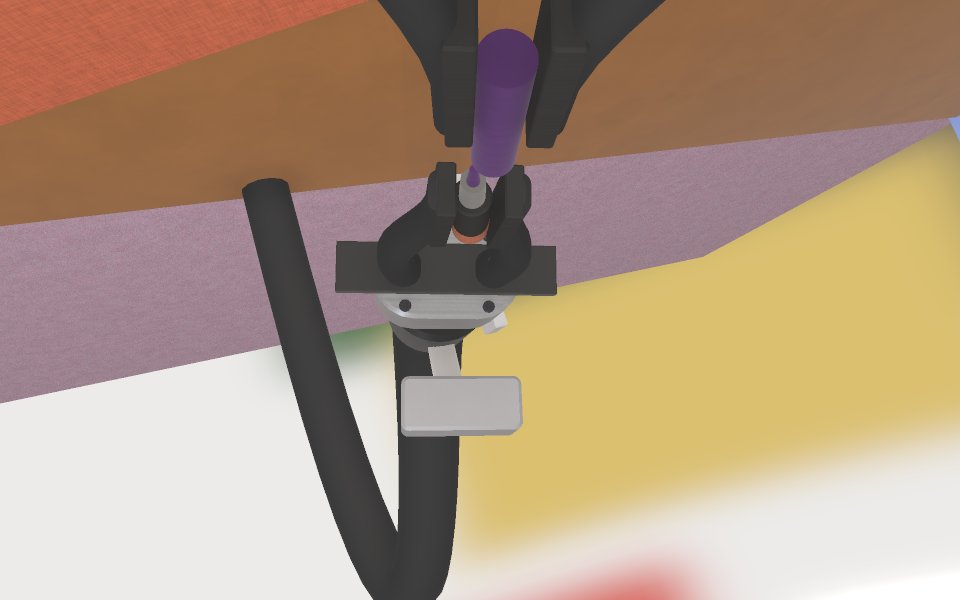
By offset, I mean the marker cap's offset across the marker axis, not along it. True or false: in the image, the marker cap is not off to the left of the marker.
True
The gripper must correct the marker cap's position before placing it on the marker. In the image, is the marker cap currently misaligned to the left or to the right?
To the right
